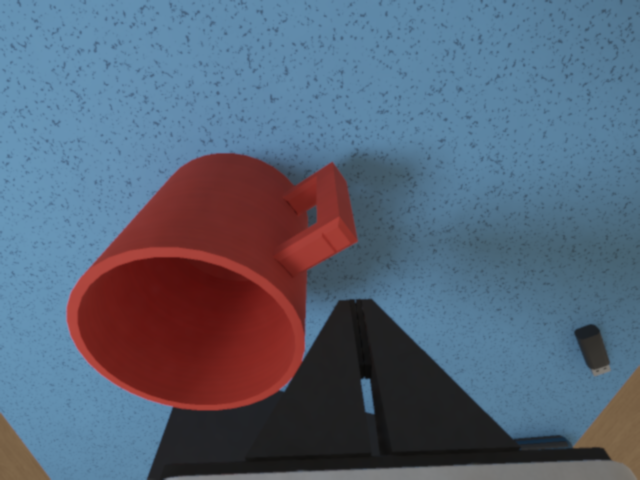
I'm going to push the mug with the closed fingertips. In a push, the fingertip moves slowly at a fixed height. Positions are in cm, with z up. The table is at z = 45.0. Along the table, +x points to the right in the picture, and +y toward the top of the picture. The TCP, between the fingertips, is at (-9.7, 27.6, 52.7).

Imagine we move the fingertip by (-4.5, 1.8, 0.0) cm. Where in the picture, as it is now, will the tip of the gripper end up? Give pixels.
(228, 267)

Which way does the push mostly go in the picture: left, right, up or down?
left

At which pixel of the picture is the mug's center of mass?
(230, 255)

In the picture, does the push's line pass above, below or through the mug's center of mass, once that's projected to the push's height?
Above it

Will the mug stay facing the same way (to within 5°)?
No

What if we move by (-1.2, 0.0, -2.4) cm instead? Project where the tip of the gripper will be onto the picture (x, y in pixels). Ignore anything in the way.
(321, 266)

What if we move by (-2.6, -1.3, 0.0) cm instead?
(285, 329)
